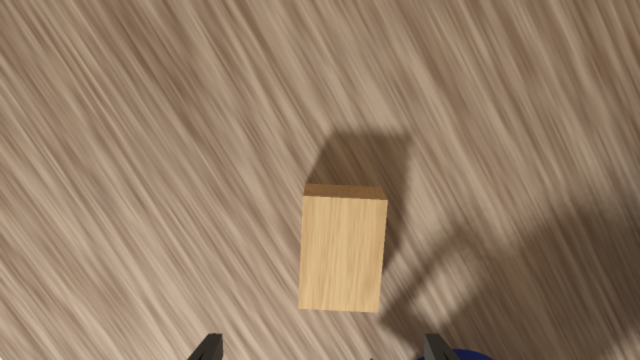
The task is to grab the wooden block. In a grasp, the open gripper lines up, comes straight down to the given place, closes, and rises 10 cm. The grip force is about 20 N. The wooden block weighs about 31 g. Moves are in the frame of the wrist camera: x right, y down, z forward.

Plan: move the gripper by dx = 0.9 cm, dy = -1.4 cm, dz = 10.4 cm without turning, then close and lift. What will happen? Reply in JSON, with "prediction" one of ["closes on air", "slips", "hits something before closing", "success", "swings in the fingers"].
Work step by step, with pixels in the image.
Open fingertips: [284, 243] and [396, 243]
Their height above the table: 0.8 cm
Way in: clear.
The fingers overlap it by 1.7 cm from their tips.
Width at the pads: 3.7 cm
Once gripped, the pads press on it head-on.
Weight: about 31 g
Center of mass: [340, 246], 0.0 cm horizontally from the middle of where it's gripped
The pads can hold that.
Answer: {"prediction": "success"}

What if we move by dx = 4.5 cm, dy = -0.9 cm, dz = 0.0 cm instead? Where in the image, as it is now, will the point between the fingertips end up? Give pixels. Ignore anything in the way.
[489, 312]
